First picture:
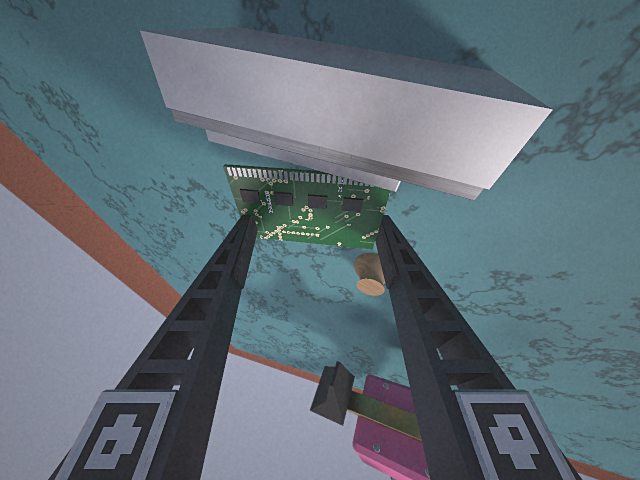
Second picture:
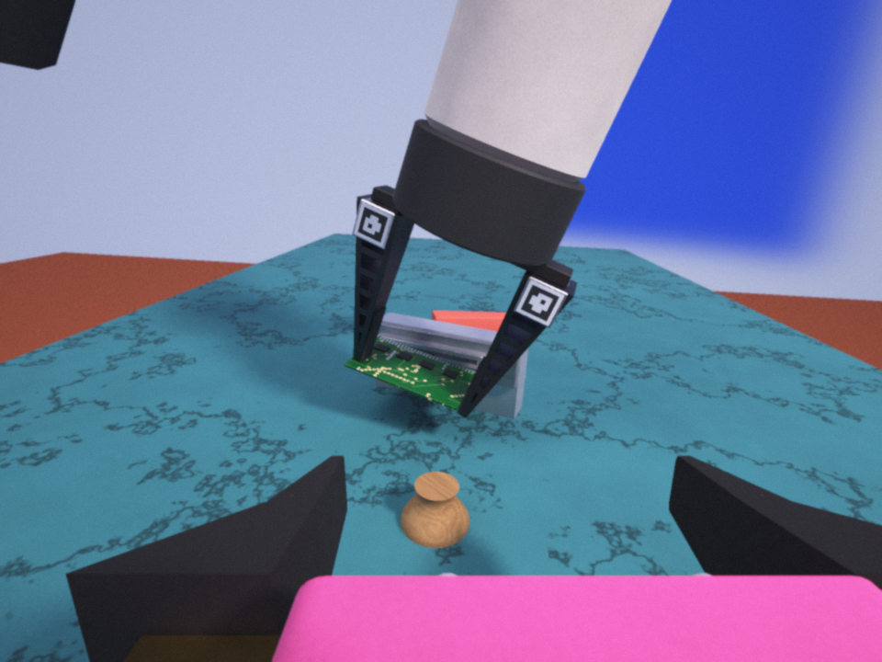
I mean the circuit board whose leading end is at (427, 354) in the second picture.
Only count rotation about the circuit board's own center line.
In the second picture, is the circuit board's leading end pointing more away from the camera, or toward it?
Away

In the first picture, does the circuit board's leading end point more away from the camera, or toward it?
Toward

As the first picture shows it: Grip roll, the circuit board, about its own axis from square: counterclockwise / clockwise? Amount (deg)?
Clockwise, 7°
